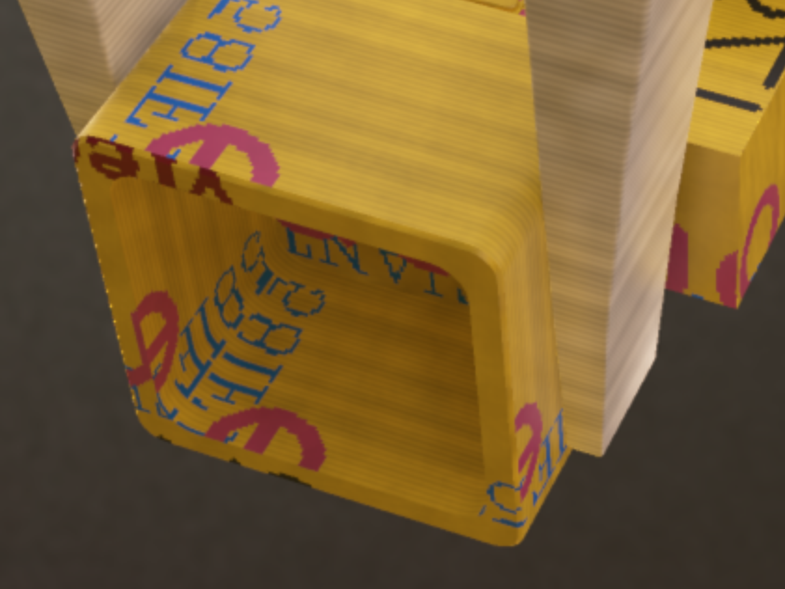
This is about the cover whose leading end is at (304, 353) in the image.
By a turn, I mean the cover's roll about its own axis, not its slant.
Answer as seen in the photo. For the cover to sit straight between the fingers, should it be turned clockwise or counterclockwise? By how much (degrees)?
0 degrees
